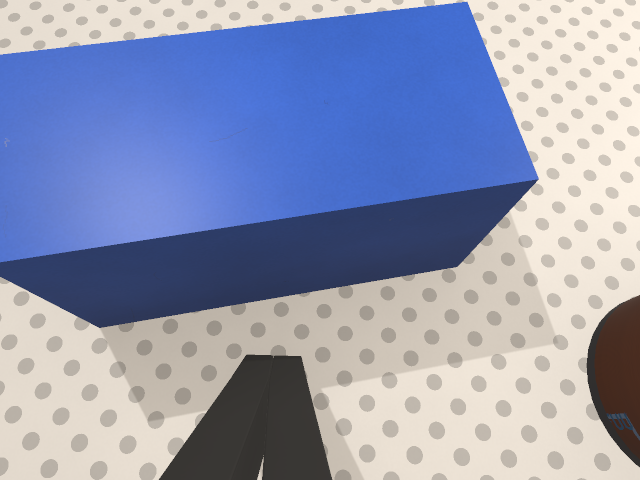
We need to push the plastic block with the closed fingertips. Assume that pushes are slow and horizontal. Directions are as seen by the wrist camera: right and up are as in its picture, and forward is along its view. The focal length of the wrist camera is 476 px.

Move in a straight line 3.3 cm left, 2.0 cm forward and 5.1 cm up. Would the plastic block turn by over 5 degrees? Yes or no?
Yes

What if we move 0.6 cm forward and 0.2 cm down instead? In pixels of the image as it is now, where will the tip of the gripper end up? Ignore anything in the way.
[274, 383]
